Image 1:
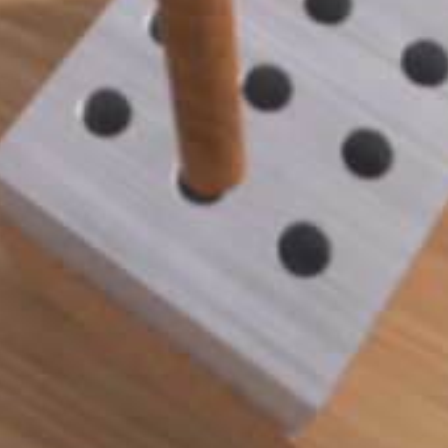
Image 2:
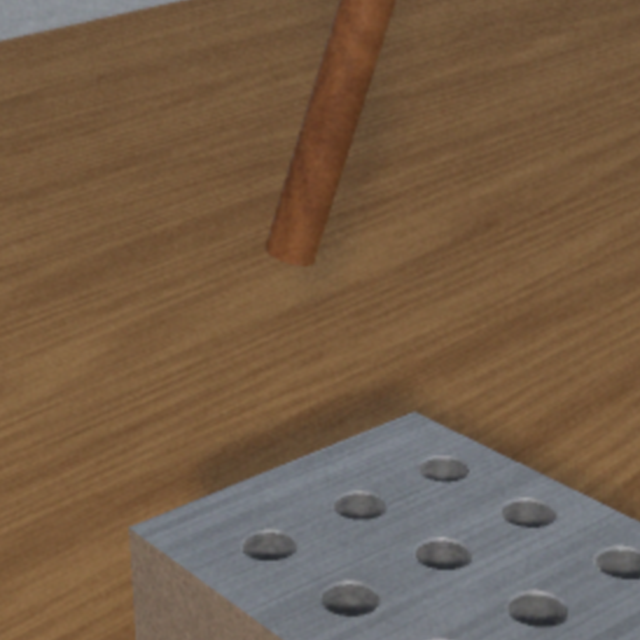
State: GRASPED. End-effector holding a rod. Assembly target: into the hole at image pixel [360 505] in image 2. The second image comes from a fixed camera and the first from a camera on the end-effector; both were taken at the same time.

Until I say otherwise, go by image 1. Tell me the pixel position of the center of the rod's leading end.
(213, 166)

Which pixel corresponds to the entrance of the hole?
(201, 178)

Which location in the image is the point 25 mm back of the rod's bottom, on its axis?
(199, 37)

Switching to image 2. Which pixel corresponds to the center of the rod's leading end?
(289, 254)

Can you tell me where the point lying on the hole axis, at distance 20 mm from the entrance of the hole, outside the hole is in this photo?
(359, 393)

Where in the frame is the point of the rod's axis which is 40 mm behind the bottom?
(364, 10)

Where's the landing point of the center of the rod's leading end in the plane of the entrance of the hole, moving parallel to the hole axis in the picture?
(295, 495)

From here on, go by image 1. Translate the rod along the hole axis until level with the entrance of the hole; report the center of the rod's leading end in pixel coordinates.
(200, 248)

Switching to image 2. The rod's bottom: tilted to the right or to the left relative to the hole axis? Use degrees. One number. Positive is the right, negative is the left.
-17

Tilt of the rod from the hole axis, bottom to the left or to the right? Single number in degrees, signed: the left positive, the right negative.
17

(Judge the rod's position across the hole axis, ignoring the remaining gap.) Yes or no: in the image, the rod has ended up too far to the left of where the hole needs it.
Yes

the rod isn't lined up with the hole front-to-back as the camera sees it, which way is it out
back, away from the camera
